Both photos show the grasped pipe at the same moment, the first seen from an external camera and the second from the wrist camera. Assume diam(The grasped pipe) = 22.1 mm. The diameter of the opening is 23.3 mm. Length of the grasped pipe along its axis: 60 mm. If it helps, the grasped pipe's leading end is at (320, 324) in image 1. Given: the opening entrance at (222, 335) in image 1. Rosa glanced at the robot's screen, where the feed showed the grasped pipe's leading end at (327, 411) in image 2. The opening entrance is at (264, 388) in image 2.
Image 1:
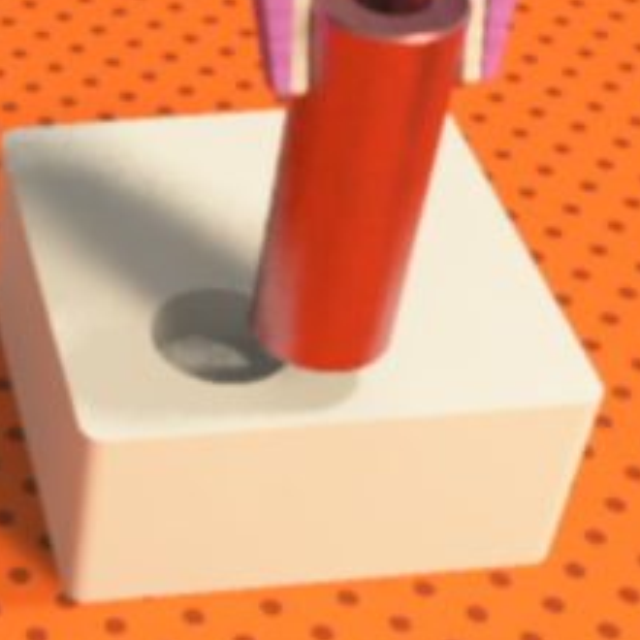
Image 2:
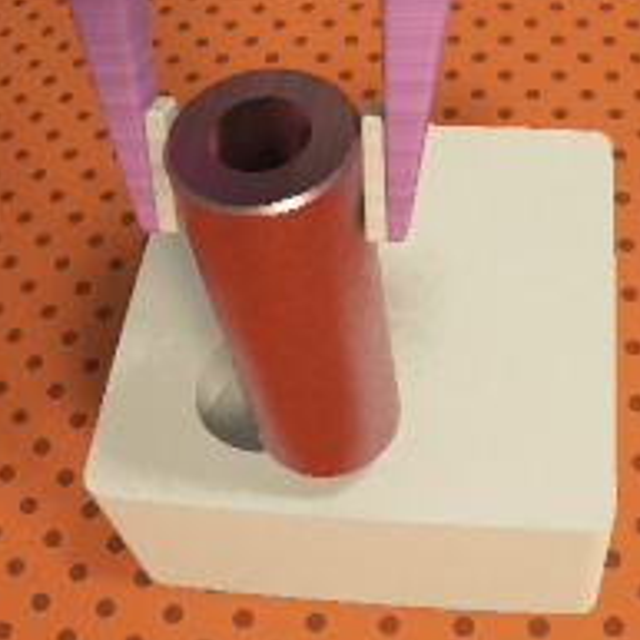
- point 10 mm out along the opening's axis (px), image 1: (230, 288)
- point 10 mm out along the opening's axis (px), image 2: (253, 355)
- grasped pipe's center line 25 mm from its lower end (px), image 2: (303, 317)
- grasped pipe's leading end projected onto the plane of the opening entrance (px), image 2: (334, 438)
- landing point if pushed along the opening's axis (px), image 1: (312, 363)

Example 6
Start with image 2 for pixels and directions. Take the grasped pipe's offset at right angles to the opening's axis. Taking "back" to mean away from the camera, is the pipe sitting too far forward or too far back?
too far forward

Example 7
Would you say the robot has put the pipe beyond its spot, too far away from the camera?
No
